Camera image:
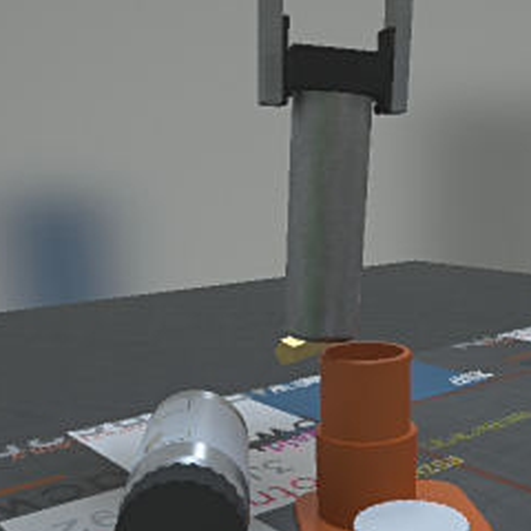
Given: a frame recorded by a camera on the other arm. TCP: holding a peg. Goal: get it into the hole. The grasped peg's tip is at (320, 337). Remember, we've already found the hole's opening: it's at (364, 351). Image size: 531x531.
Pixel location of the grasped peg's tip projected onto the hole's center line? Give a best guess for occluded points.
(364, 334)

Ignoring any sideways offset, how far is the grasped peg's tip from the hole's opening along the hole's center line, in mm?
5.2 mm

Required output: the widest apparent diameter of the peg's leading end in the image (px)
61 px

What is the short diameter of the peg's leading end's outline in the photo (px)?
11 px

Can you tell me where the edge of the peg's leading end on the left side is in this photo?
(290, 335)

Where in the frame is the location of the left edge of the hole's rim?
(325, 351)

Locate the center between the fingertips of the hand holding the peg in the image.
(332, 109)

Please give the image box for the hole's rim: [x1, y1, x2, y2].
[325, 342, 404, 360]

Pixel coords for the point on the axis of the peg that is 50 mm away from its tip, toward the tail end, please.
(329, 158)

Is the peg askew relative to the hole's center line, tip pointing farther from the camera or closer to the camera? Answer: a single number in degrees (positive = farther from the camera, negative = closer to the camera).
-2

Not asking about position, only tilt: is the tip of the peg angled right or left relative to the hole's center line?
left

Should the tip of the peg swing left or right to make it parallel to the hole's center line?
right

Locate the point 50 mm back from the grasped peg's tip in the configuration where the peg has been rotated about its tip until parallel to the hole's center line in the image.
(315, 157)

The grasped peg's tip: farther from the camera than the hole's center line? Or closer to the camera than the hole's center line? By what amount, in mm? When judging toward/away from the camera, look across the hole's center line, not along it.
Can't tell exactly from this view: probably between 6.0 mm closer and 7.0 mm farther. A closer look or another angle would help.

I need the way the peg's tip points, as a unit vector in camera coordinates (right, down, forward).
[-0.06, 0.95, 0.29]

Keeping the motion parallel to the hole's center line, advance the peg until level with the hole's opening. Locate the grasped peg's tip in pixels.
(321, 354)
